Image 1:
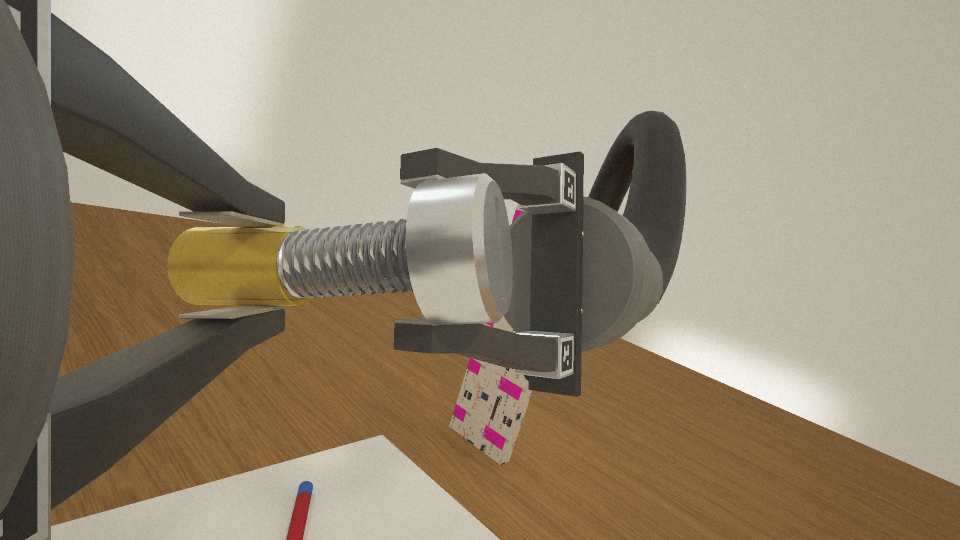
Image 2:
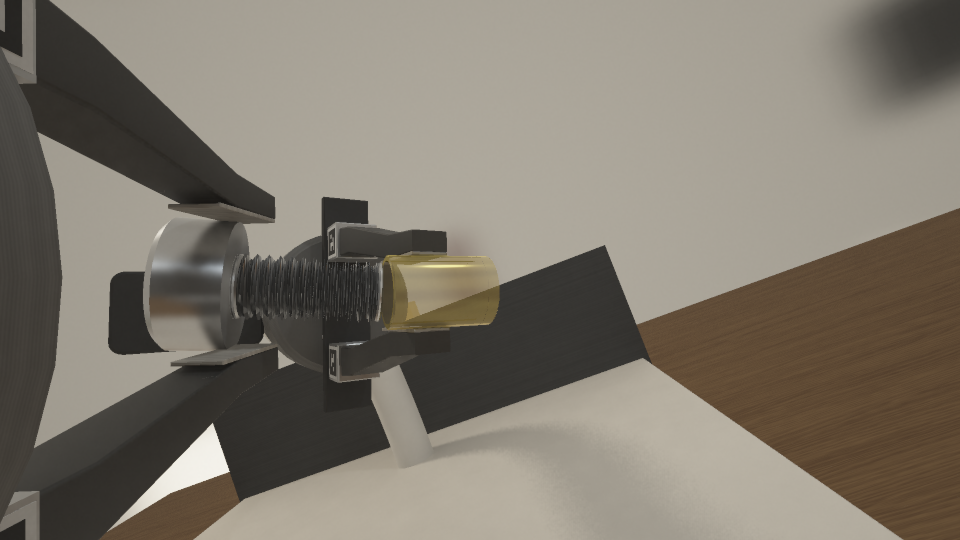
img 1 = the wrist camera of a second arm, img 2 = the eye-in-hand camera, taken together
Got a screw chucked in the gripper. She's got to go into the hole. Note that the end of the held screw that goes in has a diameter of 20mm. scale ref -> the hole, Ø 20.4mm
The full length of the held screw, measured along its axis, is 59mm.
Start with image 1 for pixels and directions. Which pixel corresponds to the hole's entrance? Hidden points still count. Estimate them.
(301, 266)
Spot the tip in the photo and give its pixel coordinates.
(298, 264)
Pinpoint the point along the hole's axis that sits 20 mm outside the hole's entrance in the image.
(365, 266)
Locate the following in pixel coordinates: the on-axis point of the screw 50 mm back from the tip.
(464, 250)
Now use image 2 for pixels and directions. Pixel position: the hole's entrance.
(386, 292)
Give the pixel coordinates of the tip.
(380, 292)
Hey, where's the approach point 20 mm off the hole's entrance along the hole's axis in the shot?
(320, 294)
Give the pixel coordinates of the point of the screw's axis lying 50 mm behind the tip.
(206, 284)
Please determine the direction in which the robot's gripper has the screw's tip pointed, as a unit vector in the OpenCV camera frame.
[0.95, 0.06, 0.30]
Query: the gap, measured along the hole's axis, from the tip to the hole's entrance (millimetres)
1 mm
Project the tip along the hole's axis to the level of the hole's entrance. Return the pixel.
(384, 292)
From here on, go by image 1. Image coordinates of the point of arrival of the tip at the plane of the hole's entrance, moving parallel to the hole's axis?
(294, 264)
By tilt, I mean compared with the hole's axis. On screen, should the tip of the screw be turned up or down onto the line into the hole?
up
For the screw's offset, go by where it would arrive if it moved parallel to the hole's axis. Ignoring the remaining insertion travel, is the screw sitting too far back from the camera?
No.
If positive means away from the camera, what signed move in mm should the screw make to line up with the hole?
+4 mm
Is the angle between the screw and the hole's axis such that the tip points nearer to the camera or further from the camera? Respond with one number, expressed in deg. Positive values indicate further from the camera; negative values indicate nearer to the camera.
5
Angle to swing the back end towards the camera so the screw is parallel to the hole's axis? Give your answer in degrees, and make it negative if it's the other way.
-5
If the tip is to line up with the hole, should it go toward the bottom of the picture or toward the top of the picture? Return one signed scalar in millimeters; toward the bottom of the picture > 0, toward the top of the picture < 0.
0
